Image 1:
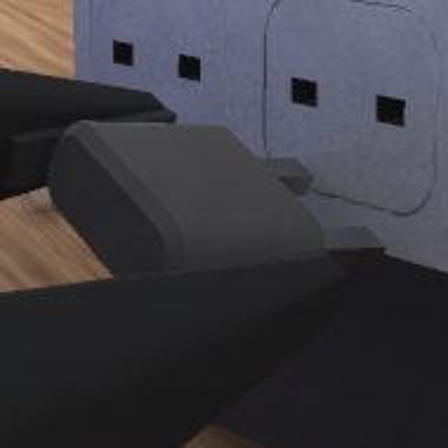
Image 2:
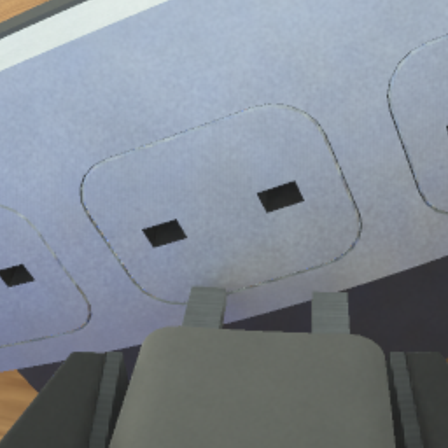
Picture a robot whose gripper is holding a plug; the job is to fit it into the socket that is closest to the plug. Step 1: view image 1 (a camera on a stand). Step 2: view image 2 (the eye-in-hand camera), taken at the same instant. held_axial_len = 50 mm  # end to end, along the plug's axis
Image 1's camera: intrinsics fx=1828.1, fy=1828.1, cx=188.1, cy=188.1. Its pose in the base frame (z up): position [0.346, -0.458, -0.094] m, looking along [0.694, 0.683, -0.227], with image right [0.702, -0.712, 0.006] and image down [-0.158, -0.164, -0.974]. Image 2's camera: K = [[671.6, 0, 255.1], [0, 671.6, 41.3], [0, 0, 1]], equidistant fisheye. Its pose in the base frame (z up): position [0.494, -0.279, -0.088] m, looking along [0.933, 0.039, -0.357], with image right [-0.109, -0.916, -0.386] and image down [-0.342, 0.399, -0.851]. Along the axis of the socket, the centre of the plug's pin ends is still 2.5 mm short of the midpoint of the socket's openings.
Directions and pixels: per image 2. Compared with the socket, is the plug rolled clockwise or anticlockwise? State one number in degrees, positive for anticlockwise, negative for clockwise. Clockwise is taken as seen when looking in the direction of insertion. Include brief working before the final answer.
Across its tip, its midline runs from (192, 292) to (346, 299)
Matched to the socket, that would run from (199, 315) to (342, 275)
So it's rolled about 23° clockwise
Answer: -23

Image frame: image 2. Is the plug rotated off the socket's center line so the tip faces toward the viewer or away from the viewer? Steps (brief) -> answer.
Tip at (269, 296)
30 mm back along its center line: (257, 417)
If it were straight, that would be at (270, 430)
The difference has a component of 11.7 px toward the viewer
At about 3.6 px/mm, that's 11.7 / 3.6 = 3.2 mm
Its tail end leans asin(3.2 / 30) = 6° that way, so its tip points away from the viewer
Answer: away

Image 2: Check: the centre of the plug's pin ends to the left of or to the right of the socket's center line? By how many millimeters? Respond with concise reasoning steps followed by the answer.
Tip at (269, 296), socket at (221, 216)
Gap along the axis ≈ 2.5 mm
Pushed straight in, it lands at (269, 287)
Its miss has a component of 50.2 px to the right
Scale that way ≈ 5.58 px/mm
Offset = 50.2 / 5.58 = 9.0 mm
Answer: right, 9.0 mm

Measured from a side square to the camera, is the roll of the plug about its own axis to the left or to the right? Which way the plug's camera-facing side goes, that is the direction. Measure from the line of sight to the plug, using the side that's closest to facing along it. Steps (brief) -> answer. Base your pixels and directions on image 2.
Across its tip, its midline runs from (192, 292) to (346, 299)
Square to the camera, that would run from (192, 289) to (345, 302)
So it's rolled about 3° to the left
Answer: left

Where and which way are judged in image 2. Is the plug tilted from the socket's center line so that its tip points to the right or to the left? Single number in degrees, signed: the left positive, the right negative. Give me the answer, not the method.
-4

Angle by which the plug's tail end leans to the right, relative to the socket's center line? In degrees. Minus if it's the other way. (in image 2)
-4

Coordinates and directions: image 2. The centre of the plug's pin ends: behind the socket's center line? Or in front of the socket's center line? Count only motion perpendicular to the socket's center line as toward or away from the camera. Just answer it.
behind

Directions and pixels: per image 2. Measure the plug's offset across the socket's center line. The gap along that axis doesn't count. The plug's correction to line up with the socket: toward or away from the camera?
Toward
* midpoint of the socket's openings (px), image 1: (346, 101)
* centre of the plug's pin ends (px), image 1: (337, 210)
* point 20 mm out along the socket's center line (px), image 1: (258, 114)
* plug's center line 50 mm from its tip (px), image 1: (104, 215)
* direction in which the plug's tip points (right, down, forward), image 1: [0.79, -0.01, 0.61]
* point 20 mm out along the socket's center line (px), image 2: (214, 297)
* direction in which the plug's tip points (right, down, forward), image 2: [0.07, -0.29, 0.96]
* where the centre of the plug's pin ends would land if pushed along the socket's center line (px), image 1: (348, 208)

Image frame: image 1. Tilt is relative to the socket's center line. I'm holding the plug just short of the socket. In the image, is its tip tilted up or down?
Down
